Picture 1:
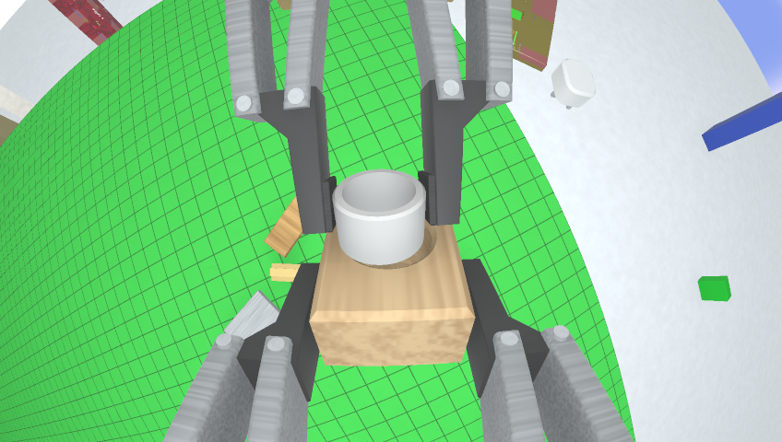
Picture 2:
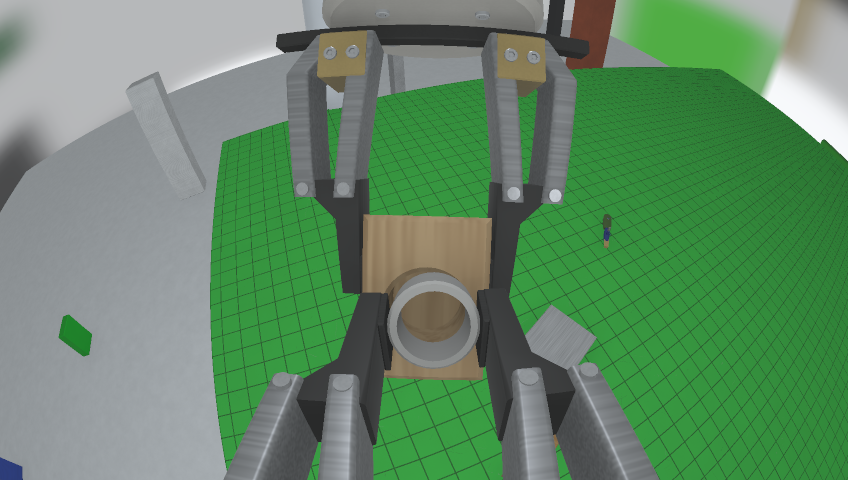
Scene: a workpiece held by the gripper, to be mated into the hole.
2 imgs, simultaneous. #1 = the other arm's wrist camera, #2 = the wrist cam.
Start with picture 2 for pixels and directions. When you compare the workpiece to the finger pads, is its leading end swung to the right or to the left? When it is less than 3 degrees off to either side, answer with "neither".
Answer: neither

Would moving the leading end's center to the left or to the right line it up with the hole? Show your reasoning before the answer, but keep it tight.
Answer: Leading end at (433, 312), hole at (426, 312)
Gap along the axis ≈ 0.2 mm
Pushed straight in, it lands at (433, 312)
Its miss has a component of 7.1 px to the right
Scale that way ≈ 2.94 px/mm
Offset = 7.1 / 2.94 = 2.4 mm
Final answer: Left

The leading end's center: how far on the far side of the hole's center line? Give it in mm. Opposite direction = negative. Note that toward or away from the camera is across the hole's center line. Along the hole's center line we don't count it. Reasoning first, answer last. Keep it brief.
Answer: Picture 2: leading end at (433, 312), hole at (426, 312)
Picture 1: leading end at (381, 234), hole at (388, 234)
Let g be the gap along the axis, d the offset away from picture 2's camera, and s the offset to the right in picture 2
s ≈ 2.4 mm
In picture 2 it looks -0.3 mm out along the axis: 0.26 g + 0.96 d - 0.04 s = -0.3
In picture 1 it looks 0.0 mm out along the axis: 0.77 g + 0.64 d = 0.0
Solving: g = 0.2 mm, d = -0.3 mm
Final answer: -0.3
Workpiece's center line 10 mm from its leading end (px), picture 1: (379, 209)
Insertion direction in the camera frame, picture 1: [0.01, 0.79, 0.61]
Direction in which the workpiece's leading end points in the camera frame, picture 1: [0.02, 0.79, 0.61]
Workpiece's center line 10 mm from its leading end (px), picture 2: (433, 320)
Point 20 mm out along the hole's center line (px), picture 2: (424, 330)
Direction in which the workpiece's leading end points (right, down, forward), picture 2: [0.02, -0.06, 1.00]
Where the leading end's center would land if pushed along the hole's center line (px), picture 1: (381, 235)
